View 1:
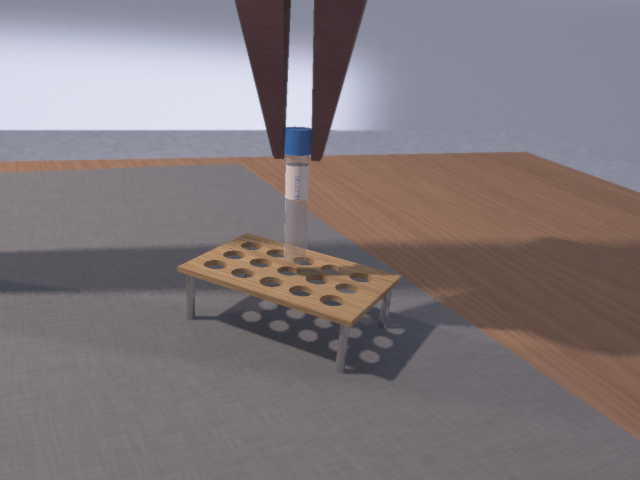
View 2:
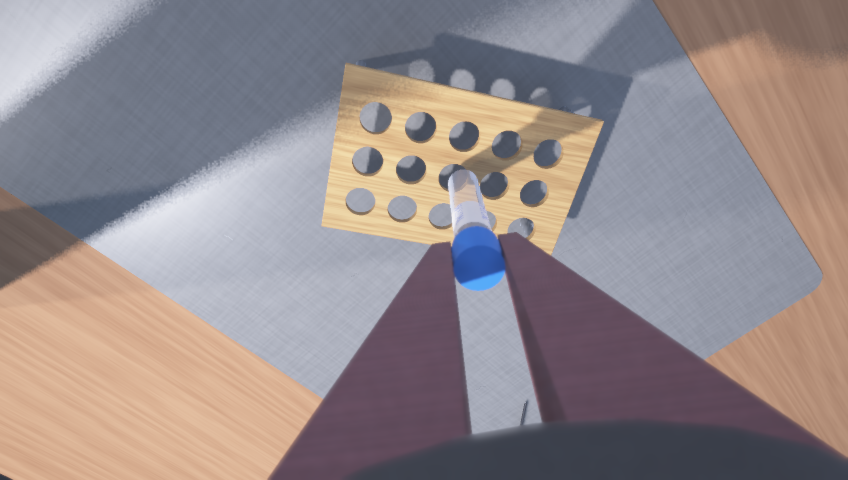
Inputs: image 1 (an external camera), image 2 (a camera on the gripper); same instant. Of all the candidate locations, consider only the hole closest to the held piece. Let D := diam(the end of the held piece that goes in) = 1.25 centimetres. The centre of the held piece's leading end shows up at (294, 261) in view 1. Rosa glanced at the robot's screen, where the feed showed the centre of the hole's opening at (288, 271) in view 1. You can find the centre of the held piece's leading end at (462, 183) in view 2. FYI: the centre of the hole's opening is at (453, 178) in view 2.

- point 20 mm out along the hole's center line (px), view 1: (291, 238)
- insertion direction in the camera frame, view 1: [-0.10, 0.93, 0.35]
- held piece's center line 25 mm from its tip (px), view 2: (467, 205)
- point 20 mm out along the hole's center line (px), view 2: (459, 197)
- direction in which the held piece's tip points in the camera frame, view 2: [0.00, -0.44, 0.90]
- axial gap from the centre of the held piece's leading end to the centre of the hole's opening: 6.7 mm
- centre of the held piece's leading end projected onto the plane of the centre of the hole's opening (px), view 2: (460, 177)
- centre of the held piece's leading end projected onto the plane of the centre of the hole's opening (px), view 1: (294, 271)

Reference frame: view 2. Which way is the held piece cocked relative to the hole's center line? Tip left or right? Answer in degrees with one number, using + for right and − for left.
3

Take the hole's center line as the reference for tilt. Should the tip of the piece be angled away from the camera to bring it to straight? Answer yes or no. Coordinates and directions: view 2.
no
